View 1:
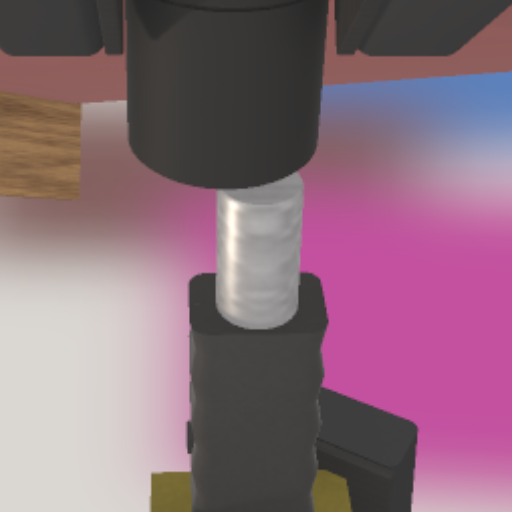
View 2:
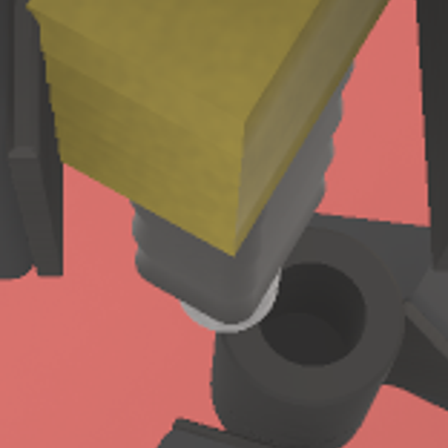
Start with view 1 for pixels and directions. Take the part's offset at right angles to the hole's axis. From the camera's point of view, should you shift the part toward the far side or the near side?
The near side

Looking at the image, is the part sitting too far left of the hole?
No

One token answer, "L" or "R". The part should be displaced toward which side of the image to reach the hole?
L

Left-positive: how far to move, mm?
3.5 mm
